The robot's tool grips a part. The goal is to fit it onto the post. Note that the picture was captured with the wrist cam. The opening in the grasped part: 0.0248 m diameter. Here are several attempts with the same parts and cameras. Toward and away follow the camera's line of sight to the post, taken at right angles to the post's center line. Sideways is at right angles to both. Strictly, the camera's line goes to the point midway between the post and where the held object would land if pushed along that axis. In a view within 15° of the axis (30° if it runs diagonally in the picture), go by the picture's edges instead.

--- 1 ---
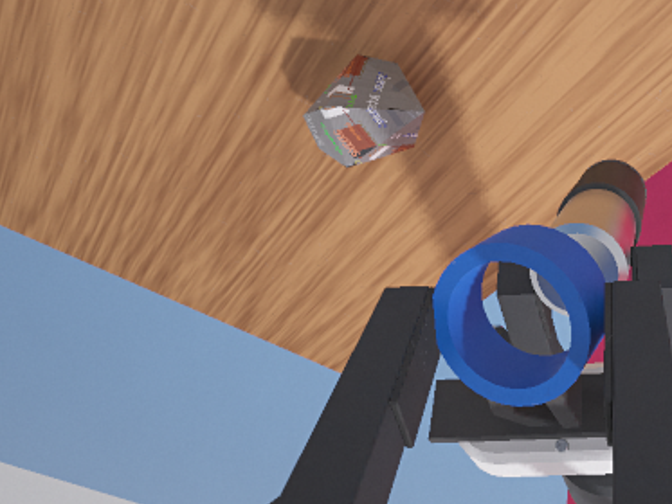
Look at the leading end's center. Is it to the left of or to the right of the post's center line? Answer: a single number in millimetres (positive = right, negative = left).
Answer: -5.5
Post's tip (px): (577, 273)
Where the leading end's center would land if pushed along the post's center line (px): (549, 274)
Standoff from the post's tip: 15.8 mm

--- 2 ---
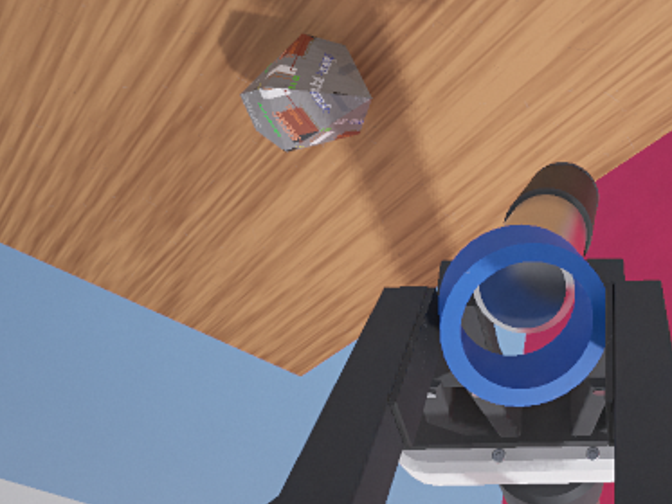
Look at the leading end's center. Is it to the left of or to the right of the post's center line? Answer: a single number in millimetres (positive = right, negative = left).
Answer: 0.0
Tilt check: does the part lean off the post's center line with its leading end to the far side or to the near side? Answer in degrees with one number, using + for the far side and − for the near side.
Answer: 8.0
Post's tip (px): (522, 287)
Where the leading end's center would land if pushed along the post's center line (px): (522, 287)
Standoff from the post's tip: 6.8 mm

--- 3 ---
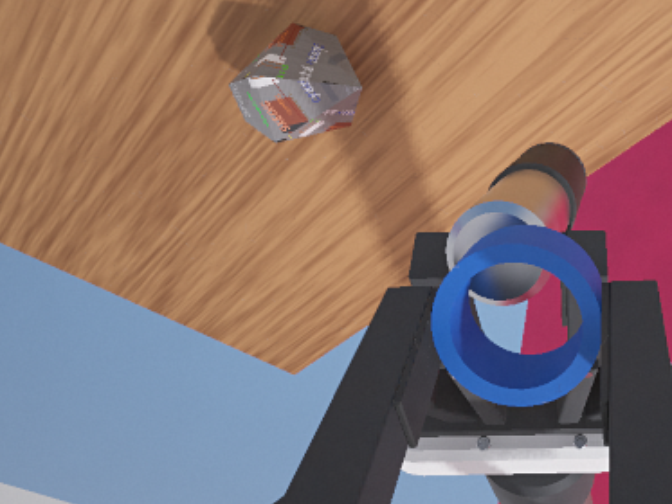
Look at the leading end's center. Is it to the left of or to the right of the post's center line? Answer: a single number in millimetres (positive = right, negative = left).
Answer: 9.5
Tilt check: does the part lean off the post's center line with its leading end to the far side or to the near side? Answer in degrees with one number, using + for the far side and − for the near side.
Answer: 0.0
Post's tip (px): (498, 257)
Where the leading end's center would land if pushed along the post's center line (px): (529, 294)
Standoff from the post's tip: 2.2 mm
